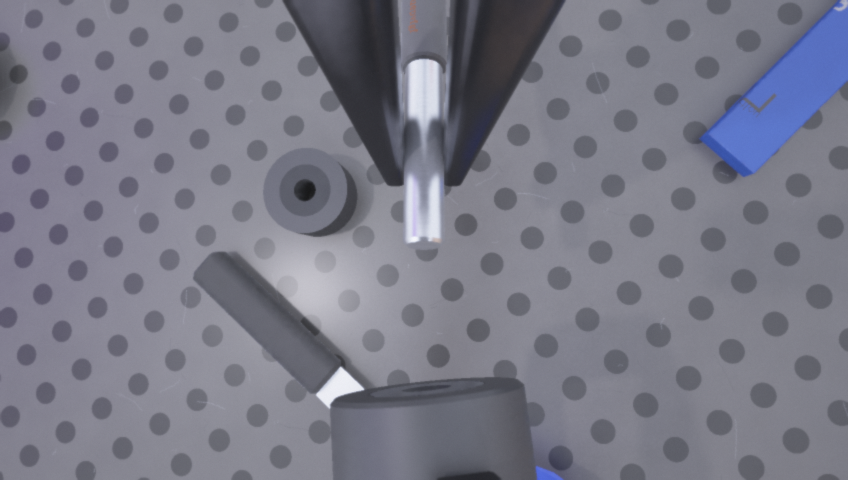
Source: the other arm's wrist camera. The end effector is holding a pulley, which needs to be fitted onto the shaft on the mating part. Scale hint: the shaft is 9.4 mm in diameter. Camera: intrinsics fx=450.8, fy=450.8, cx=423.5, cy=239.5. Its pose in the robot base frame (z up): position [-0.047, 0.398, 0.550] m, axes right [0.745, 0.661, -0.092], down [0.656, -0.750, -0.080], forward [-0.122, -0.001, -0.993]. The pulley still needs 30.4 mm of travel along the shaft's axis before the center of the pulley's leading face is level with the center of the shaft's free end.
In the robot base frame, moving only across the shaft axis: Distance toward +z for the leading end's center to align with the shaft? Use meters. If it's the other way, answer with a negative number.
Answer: -0.0022
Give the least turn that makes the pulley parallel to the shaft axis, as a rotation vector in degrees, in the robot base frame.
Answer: [-2, -3, -5]
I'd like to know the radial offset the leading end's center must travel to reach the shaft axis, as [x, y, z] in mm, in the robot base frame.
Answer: [-0.3, -0.9, -2.2]
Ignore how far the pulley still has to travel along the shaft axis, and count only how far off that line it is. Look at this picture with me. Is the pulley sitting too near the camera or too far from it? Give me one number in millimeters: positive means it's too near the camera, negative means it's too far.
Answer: +2.3 mm
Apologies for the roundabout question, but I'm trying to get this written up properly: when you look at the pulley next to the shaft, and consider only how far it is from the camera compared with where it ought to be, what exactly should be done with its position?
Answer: Move it farther from the camera
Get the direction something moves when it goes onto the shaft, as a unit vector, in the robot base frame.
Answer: [-0.66, 0.72, -0.19]
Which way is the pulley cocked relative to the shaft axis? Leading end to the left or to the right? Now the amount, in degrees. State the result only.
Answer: left, 5°
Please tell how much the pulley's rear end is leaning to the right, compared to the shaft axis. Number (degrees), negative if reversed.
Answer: +5
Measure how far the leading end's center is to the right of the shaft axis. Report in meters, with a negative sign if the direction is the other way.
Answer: +0.0006
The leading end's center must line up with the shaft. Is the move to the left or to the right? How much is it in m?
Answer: left, 0.0006 m
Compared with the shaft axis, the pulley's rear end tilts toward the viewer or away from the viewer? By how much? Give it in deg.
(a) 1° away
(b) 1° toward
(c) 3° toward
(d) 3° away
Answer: d
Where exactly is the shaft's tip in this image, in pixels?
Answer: (423,245)
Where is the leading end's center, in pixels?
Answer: (426,388)
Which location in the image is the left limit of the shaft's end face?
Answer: (406,245)
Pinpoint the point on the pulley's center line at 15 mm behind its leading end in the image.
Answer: (434,469)
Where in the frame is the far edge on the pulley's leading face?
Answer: (426,380)
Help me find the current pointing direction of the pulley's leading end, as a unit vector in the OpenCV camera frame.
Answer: [-0.10, -0.97, 0.22]
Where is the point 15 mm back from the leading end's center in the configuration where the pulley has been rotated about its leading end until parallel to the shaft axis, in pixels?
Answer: (427,470)
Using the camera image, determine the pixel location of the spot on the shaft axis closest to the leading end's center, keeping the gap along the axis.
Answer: (423,387)
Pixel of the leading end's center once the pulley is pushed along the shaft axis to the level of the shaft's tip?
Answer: (426,242)
